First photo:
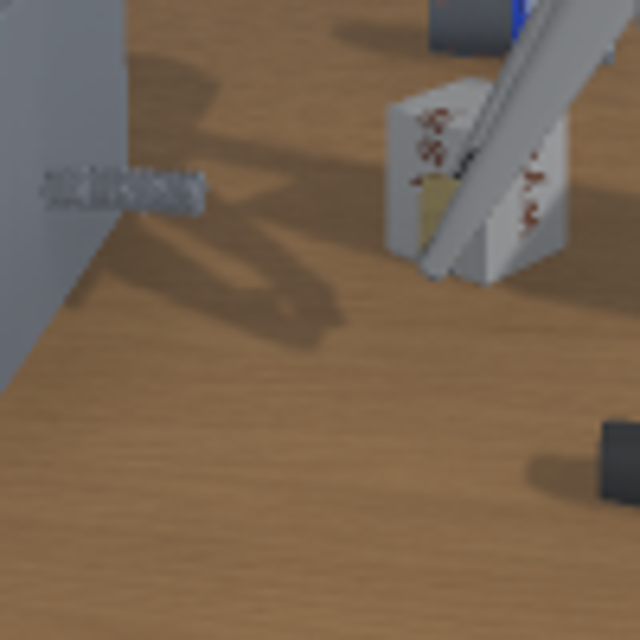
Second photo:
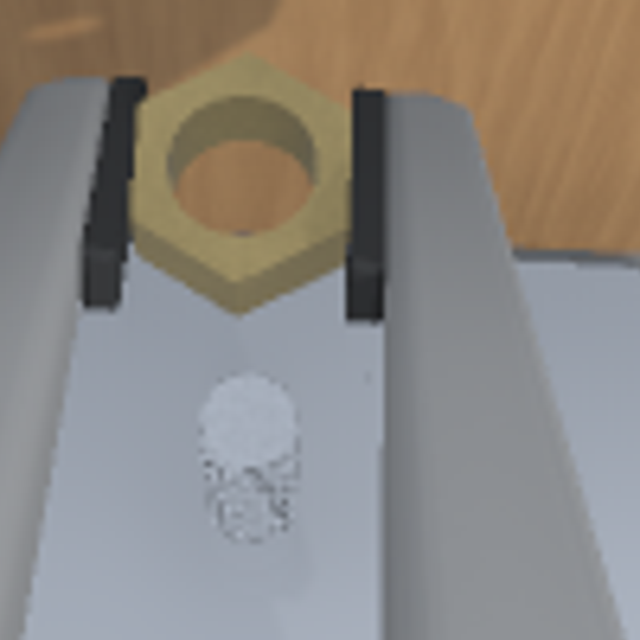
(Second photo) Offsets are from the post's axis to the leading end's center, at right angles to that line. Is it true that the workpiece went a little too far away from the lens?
Yes

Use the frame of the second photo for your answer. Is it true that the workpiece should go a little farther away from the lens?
No
